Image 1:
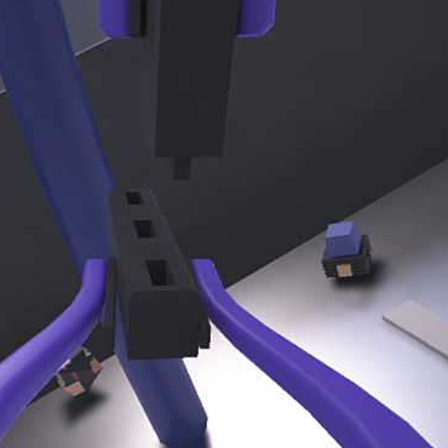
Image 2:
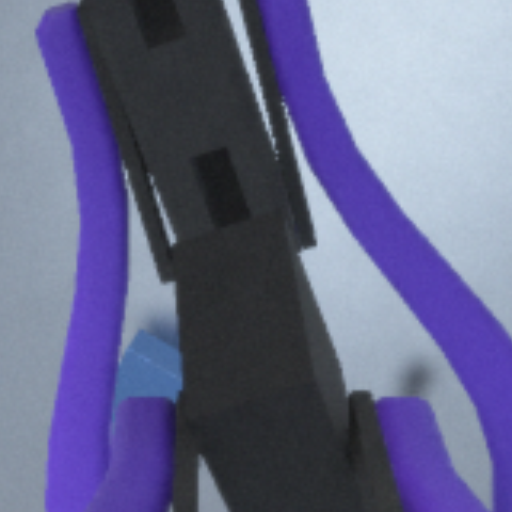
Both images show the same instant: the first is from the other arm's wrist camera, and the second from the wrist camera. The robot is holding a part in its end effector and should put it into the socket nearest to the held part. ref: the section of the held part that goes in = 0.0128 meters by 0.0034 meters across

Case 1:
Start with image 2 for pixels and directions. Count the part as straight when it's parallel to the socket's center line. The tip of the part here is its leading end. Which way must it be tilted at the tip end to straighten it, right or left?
right

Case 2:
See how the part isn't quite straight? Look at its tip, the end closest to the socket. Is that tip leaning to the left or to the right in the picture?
Left

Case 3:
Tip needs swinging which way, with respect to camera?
Away from the camera.

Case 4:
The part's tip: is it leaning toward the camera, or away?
toward

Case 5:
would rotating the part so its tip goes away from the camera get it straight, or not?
yes

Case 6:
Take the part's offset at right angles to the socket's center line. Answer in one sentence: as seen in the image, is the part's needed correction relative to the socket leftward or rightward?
Its needed correction is leftward.

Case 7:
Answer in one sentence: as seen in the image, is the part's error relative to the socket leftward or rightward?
Its error is rightward.

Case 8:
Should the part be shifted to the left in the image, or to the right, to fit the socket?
It should be shifted to the left.

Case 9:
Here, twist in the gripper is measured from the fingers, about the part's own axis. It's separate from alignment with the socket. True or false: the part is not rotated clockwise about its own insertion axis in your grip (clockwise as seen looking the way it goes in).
True

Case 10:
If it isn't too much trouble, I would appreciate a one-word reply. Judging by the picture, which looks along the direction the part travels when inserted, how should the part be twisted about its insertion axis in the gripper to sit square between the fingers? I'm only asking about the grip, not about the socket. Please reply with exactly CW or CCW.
CW
